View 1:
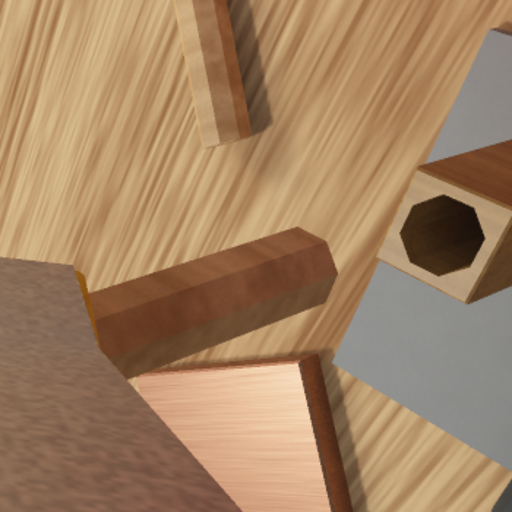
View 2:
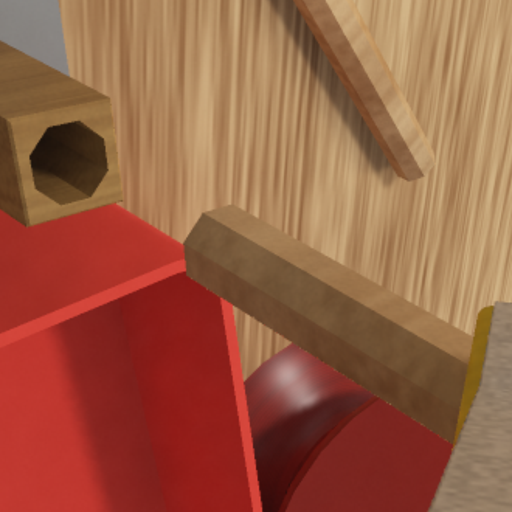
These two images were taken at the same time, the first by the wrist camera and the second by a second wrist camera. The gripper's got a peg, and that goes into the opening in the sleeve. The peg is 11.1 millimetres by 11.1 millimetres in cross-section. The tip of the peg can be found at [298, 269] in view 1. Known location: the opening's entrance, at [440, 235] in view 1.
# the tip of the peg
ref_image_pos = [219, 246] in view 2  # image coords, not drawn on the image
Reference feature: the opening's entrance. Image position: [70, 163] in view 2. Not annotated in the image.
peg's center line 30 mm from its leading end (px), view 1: [150, 321]
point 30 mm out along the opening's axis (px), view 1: [323, 277]
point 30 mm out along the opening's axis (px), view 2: [190, 235]
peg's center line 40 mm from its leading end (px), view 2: [430, 372]
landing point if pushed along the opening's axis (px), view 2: [84, 166]
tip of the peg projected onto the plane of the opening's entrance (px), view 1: [430, 224]

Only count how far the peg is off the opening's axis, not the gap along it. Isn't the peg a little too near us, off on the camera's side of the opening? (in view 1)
No

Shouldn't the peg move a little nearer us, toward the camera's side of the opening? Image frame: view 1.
Yes

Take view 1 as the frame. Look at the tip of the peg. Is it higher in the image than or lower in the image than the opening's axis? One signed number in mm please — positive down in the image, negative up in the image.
-2

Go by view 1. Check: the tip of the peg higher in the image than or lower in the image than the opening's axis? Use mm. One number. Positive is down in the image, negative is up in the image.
-2

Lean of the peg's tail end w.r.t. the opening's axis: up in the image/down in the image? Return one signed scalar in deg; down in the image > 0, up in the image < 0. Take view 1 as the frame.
1
